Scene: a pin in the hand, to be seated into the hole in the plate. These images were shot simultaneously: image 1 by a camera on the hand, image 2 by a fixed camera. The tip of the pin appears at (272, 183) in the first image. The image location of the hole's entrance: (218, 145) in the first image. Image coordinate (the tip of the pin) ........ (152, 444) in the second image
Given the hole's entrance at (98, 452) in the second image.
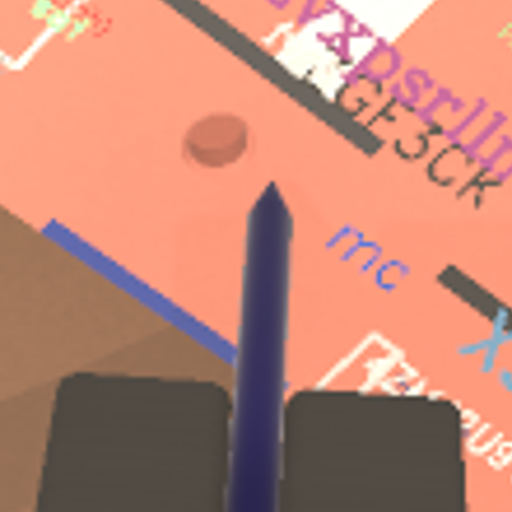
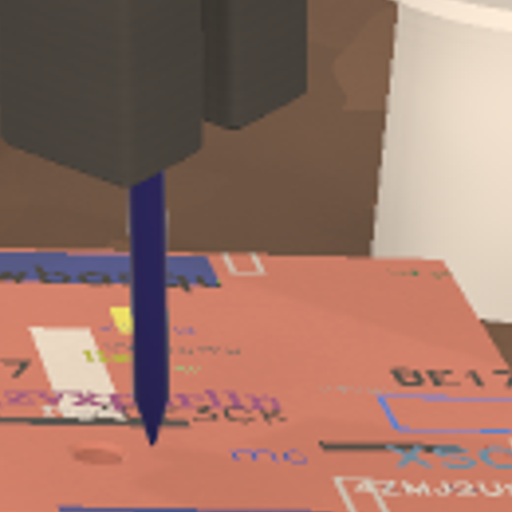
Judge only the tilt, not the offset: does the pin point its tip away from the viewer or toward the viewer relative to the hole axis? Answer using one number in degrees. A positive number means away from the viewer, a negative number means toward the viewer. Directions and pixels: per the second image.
+7
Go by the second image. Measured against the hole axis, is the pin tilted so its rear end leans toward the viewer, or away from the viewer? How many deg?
toward, 7°
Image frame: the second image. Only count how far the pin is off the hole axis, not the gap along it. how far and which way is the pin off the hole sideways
4 mm right
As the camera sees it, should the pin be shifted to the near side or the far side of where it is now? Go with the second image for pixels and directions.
the near side
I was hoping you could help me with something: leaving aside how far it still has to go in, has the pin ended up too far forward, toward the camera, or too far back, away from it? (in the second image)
back
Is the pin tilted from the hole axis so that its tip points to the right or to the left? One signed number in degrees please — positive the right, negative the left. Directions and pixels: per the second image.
+6
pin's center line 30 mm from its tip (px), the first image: (254, 473)
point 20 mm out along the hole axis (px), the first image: (257, 325)
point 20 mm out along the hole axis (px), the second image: (119, 216)
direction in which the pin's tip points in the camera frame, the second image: [0.03, 0.90, 0.44]
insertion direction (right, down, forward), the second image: [-0.08, 0.94, 0.32]
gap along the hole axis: 0.1 cm
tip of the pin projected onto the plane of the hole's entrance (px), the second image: (151, 452)
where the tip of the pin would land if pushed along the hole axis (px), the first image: (270, 178)
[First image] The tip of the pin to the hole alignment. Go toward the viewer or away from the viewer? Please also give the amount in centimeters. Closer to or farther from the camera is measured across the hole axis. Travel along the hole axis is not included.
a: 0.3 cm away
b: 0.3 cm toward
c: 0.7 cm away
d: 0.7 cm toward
b
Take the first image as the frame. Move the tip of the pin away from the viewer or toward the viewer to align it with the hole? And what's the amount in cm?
toward, 0.3 cm
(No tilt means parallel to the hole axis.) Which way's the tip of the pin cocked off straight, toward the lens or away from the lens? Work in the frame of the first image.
Away
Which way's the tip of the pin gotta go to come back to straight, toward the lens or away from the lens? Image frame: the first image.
Toward
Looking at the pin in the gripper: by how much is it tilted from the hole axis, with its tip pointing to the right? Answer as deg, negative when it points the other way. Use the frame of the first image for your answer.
+9
